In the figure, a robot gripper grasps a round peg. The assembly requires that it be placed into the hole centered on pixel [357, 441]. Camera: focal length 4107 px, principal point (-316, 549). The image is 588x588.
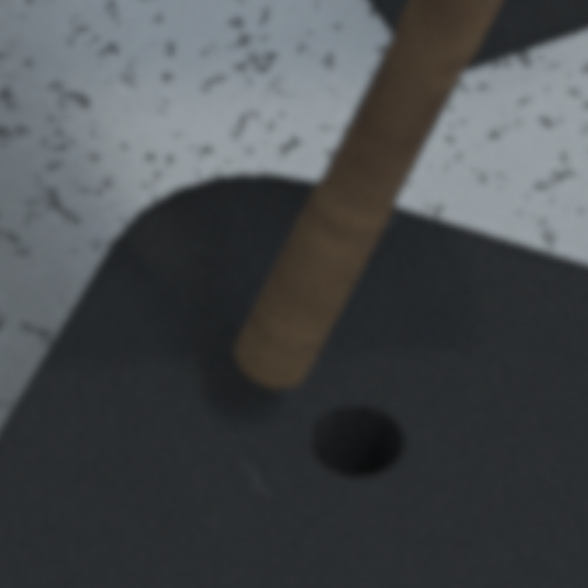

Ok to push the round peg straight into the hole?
Not yet. Tilt the round peg's rear end 17.7° to the left and 3.2° nearer to the camera, pivoting on its lower end. Move the round peg 5.5 mm to the right and 2.5 mm nearer to the camera. Then push it straight in.
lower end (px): (270, 361)
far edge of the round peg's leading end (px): (271, 334)
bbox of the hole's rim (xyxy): [309, 405, 405, 478]
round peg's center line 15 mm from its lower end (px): (356, 194)
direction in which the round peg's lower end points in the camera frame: [-0.22, 0.61, 0.76]
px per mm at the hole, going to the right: 16.6
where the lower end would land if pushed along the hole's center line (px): (268, 406)
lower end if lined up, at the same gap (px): (360, 396)
